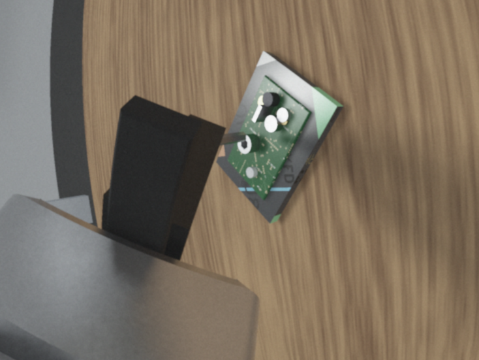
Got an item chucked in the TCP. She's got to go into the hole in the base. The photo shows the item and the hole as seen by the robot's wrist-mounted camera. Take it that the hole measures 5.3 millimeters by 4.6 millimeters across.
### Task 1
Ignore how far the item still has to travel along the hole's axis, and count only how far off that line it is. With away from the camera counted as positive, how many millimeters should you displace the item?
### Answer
8.9 mm
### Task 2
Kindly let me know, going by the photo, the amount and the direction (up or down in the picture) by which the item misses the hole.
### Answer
Up, 3.7 mm
